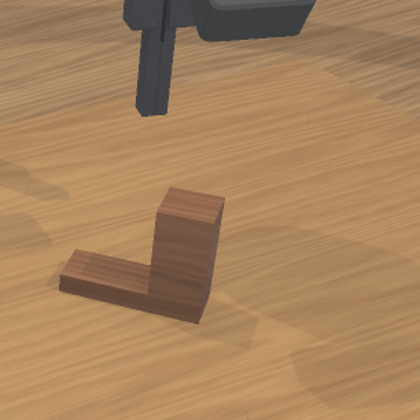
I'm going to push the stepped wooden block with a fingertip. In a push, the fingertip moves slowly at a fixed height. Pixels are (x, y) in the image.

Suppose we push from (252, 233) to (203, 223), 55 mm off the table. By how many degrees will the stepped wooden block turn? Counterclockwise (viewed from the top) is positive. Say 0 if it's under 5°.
0
